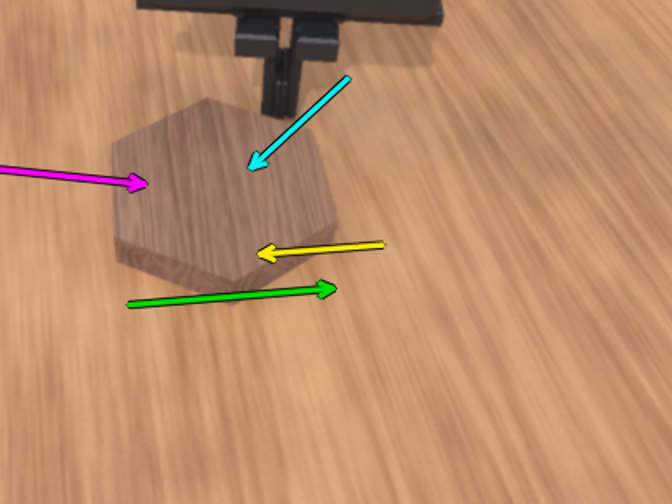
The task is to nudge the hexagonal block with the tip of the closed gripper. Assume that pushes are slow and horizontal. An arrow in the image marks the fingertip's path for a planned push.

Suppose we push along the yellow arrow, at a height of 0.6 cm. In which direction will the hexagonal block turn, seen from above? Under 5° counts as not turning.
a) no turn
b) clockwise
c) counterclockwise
b
